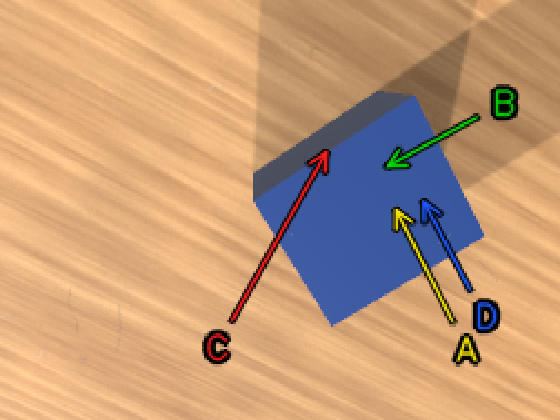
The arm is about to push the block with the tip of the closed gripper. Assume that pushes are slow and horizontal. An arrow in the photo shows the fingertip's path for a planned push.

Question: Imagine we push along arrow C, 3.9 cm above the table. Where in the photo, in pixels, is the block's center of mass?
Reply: (356, 201)

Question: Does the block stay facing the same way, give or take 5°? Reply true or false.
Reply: false
